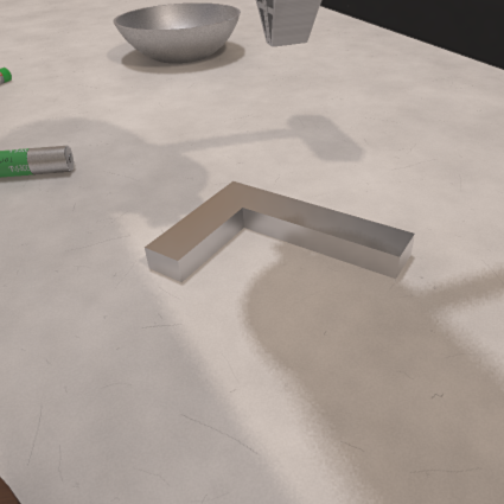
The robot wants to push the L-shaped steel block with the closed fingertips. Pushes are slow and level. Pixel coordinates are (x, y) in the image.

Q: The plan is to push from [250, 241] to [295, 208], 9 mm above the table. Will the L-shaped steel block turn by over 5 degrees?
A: No.
